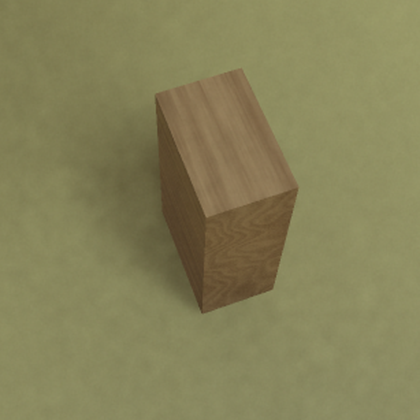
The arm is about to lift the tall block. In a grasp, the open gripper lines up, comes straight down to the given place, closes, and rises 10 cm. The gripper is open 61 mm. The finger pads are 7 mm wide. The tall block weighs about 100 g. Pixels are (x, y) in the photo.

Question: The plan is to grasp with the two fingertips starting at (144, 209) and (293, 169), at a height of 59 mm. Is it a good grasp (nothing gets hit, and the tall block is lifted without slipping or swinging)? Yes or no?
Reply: Yes
